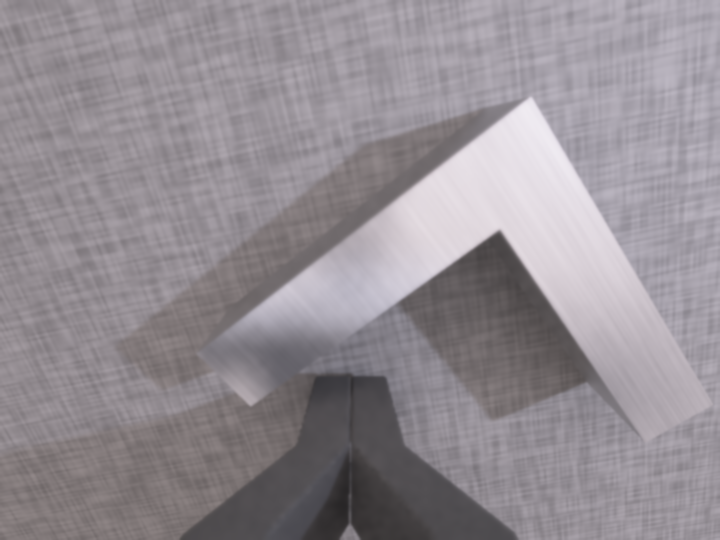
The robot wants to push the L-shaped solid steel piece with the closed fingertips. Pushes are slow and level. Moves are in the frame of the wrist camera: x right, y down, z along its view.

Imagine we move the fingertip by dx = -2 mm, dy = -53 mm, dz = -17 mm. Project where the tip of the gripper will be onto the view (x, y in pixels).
(338, 207)

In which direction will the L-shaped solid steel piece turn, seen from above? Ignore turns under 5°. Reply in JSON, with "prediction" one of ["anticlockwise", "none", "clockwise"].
{"prediction": "clockwise"}

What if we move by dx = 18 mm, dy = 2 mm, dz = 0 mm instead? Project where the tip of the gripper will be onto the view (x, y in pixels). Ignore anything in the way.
(414, 420)

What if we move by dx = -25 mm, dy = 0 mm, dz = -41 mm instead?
(196, 497)
